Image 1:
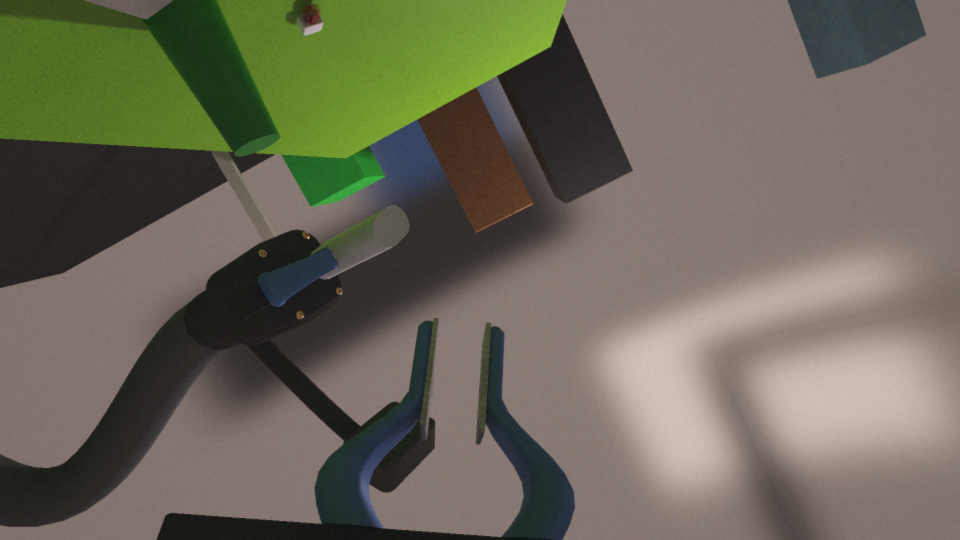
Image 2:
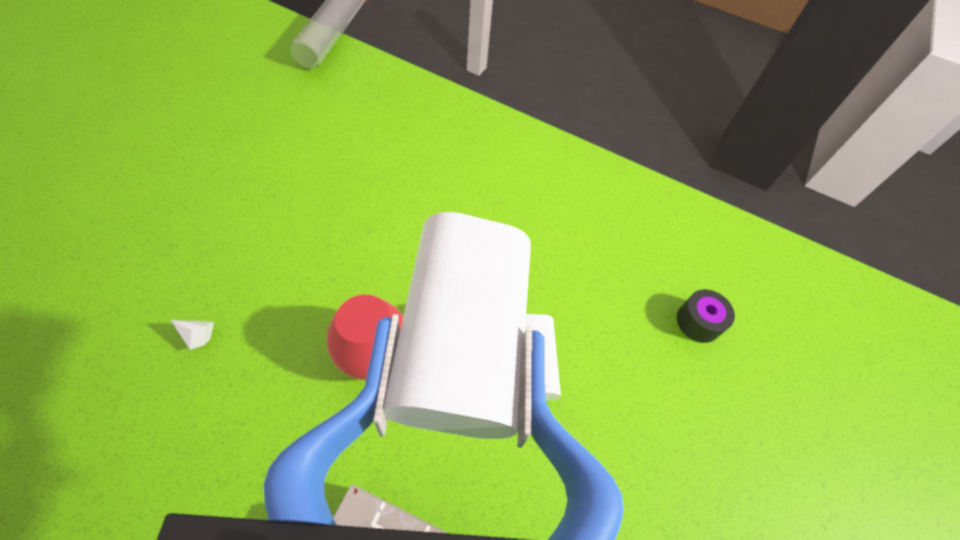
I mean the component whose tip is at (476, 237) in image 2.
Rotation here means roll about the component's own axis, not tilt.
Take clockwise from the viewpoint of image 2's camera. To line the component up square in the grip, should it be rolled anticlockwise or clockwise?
Anticlockwise
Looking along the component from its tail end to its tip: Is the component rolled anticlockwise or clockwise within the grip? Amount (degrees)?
Clockwise, 10 deg
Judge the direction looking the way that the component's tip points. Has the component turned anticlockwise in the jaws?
No
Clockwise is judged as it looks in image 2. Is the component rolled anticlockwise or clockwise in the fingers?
Clockwise
